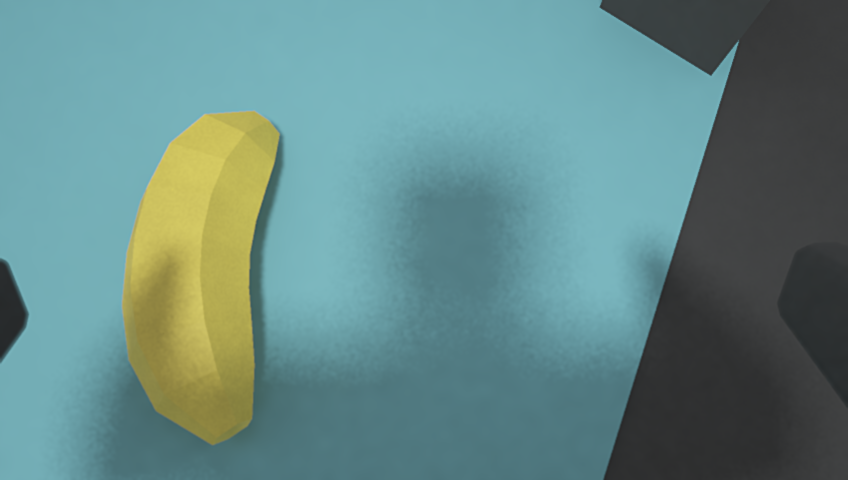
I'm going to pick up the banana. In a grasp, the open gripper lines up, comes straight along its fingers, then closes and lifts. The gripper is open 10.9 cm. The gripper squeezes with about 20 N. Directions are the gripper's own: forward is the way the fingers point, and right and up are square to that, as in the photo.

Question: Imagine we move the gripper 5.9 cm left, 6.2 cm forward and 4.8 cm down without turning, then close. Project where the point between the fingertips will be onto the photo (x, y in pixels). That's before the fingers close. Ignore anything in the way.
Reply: [189, 307]

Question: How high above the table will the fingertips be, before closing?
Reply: 1.2 cm

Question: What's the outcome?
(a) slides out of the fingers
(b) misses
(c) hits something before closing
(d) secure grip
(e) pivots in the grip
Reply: d

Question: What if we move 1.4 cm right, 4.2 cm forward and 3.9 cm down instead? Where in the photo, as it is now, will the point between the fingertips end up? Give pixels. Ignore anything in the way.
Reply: [469, 319]

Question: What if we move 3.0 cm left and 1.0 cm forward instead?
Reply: [217, 248]

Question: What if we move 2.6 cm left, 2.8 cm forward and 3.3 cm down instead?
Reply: [285, 344]
